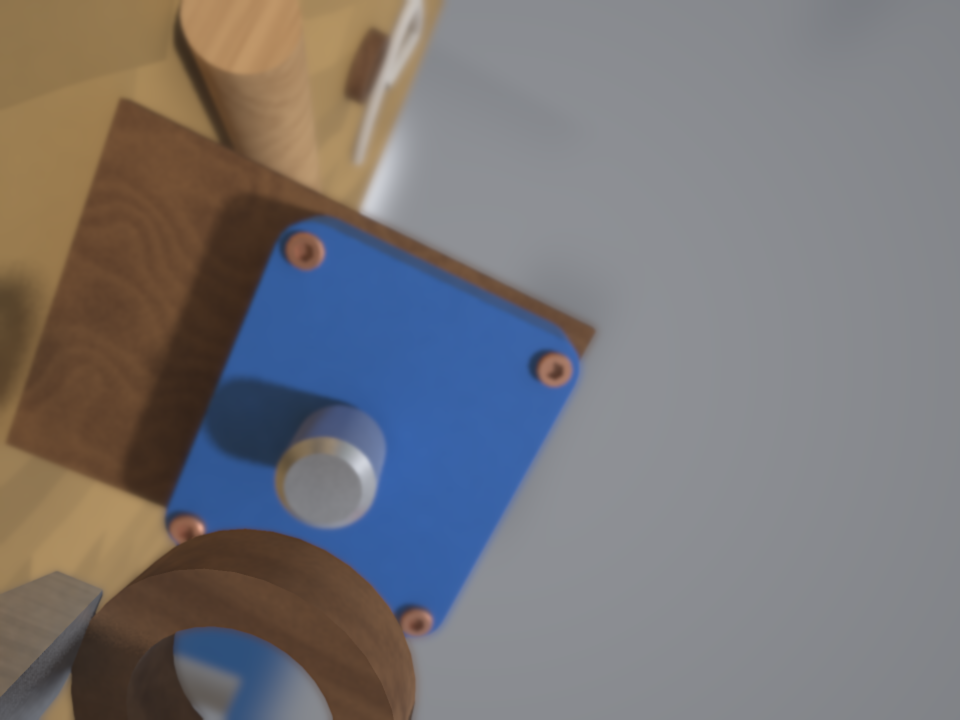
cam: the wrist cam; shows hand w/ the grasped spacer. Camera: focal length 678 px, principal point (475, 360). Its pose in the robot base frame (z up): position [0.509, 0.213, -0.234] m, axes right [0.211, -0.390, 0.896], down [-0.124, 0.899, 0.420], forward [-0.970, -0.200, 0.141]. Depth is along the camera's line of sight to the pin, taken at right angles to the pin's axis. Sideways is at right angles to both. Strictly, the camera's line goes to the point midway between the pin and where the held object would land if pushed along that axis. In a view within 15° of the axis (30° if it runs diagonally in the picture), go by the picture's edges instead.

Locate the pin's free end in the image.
(323, 489)
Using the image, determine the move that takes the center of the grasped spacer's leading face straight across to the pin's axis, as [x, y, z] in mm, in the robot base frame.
[-0.1, 0.2, -1.9]
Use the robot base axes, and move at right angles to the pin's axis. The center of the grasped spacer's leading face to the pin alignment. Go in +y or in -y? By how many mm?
0 mm
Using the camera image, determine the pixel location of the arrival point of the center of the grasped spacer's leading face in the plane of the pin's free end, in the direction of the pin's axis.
(334, 493)
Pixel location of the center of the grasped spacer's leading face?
(266, 668)
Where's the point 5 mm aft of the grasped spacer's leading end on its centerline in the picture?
(244, 702)
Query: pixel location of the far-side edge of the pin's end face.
(310, 521)
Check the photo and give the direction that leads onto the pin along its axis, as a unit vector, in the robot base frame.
[-0.90, -0.43, 0.00]
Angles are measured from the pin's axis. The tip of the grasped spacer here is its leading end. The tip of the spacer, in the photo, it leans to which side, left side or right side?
right
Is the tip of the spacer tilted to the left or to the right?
The tip is tilted to the right.
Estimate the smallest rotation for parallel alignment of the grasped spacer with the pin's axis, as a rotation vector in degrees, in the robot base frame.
[4, -9, -1]
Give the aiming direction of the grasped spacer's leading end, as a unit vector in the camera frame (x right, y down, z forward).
[0.14, -0.22, 0.96]
